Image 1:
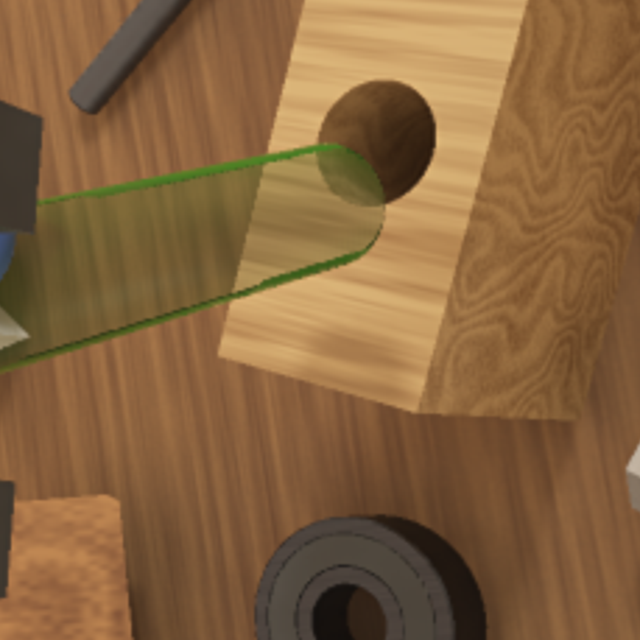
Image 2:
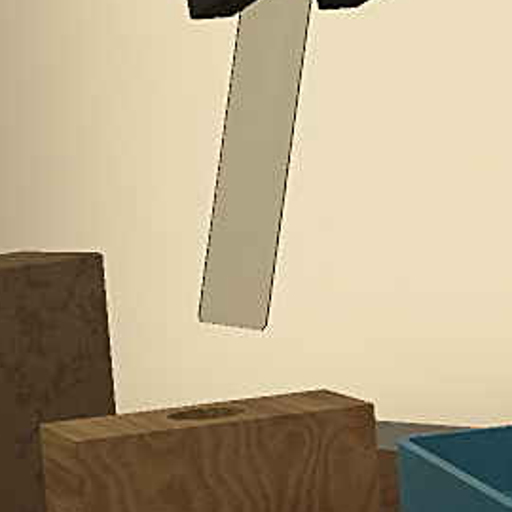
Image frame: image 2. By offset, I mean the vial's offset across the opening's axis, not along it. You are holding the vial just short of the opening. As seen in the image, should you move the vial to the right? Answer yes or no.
No

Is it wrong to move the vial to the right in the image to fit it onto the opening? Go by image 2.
Yes

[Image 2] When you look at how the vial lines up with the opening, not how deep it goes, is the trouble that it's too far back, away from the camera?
Yes

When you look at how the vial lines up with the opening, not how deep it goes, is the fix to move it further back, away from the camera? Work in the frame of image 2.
No

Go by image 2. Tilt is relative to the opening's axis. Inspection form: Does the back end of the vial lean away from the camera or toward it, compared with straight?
The back end leans 6° away from the camera.

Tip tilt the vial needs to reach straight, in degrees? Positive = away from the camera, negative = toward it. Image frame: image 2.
+6°

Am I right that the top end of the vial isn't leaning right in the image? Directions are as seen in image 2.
No

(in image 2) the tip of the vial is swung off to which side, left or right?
left
